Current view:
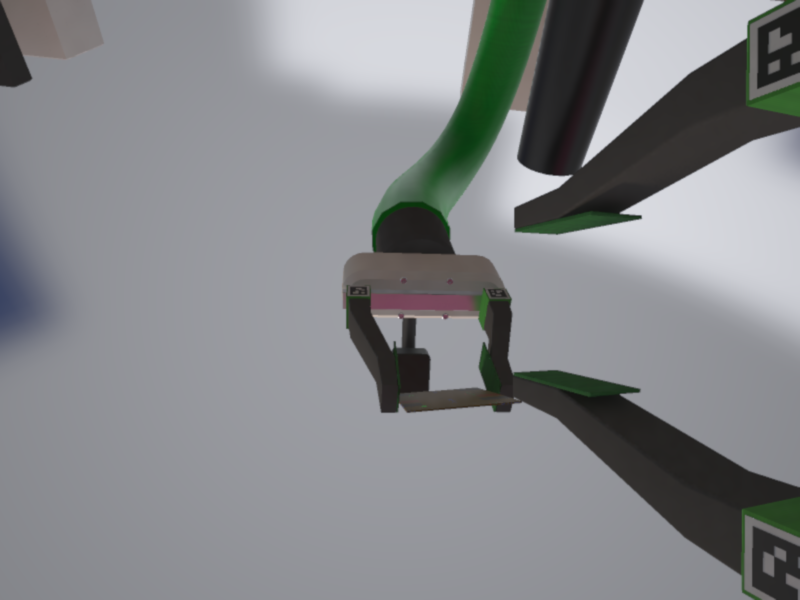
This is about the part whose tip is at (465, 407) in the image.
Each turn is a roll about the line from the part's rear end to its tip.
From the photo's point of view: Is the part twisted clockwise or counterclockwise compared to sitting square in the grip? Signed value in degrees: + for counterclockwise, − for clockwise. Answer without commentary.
4.6
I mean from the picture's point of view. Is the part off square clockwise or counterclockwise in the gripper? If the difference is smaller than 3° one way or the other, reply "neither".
Counterclockwise
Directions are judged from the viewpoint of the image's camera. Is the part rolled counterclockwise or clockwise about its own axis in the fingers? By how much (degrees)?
4.6° counterclockwise
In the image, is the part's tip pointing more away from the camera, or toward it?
Toward
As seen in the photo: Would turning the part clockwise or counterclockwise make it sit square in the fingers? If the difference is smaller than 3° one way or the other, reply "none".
Clockwise
